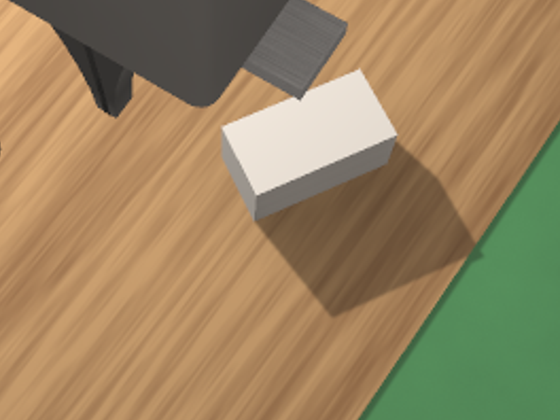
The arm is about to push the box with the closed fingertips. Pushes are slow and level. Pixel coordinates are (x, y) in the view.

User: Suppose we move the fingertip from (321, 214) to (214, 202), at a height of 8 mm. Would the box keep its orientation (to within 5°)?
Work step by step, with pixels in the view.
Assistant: In the view, it goes mostly left.
The center of mass is at (306, 145). Projected to the push's height, it's at (305, 152).
The push's line passes below the center of mass.
Pushing left, below the center of mass, turns it clockwise.
Answer: No.
